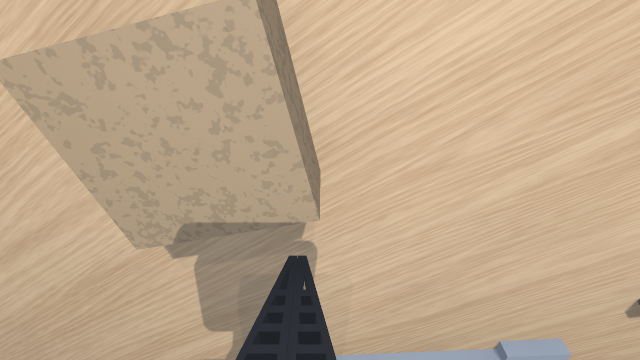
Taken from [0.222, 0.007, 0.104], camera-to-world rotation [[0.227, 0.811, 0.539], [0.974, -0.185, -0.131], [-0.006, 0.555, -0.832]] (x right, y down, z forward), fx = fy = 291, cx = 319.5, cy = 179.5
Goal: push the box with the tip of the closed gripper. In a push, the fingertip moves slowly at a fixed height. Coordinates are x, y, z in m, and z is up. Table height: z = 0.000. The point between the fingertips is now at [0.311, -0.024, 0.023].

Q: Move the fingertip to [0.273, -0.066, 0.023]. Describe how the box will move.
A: It slides, and turns clockwise by about 25° (seen from above).
